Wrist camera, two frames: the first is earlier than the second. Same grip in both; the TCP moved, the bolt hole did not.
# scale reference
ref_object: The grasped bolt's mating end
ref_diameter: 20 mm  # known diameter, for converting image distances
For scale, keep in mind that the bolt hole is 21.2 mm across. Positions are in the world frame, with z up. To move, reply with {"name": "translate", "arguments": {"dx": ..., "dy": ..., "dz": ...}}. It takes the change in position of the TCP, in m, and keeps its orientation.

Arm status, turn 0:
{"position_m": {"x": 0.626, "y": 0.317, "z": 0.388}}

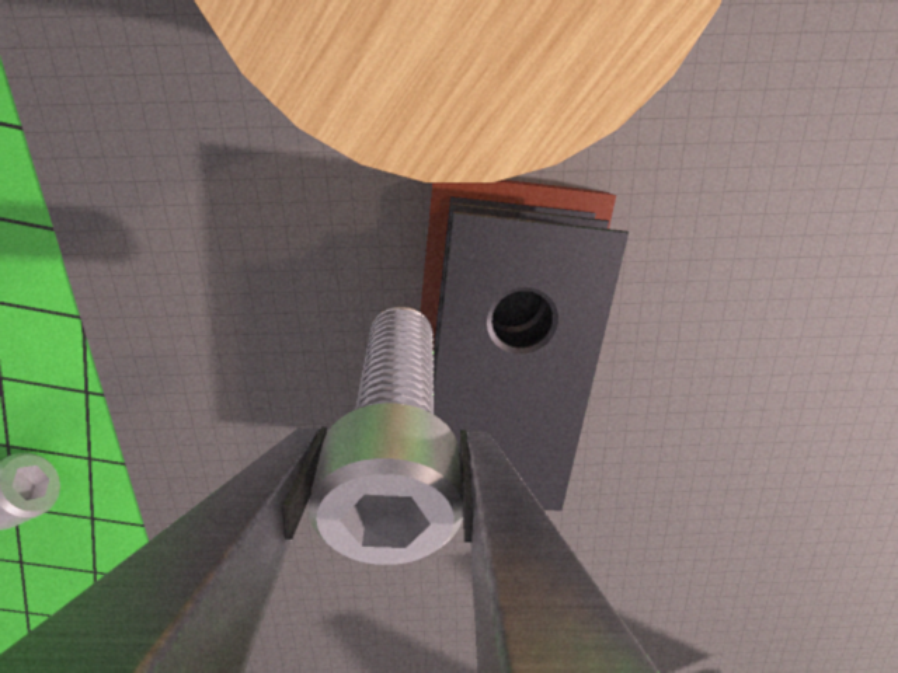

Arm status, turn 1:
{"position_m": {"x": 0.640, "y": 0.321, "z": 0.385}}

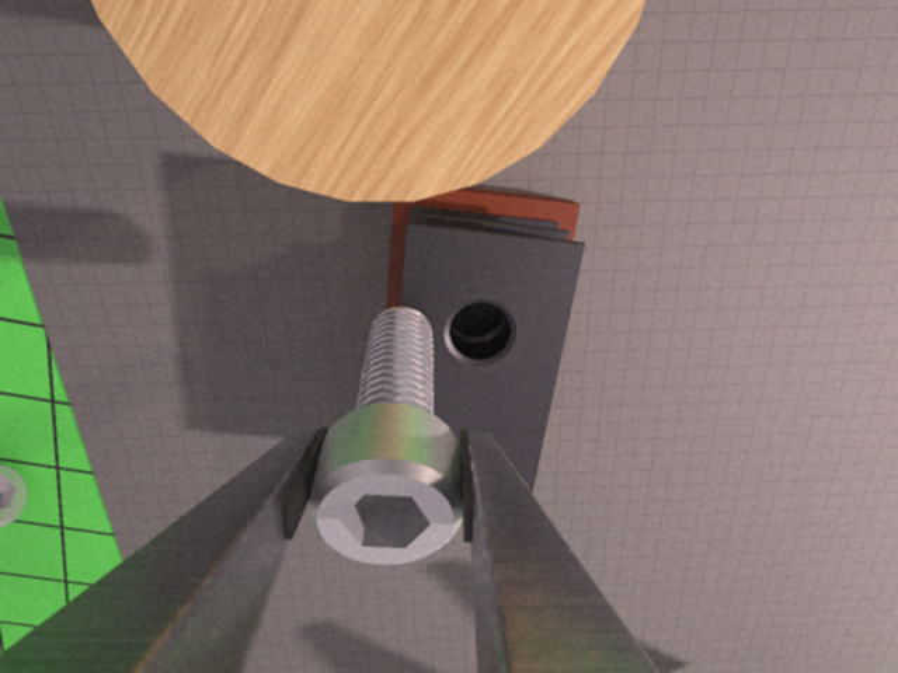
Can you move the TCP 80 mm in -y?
{"name": "translate", "arguments": {"dx": 0.000, "dy": -0.080, "dz": 0.000}}
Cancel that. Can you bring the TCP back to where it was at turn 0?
{"name": "translate", "arguments": {"dx": -0.014, "dy": -0.004, "dz": 0.003}}
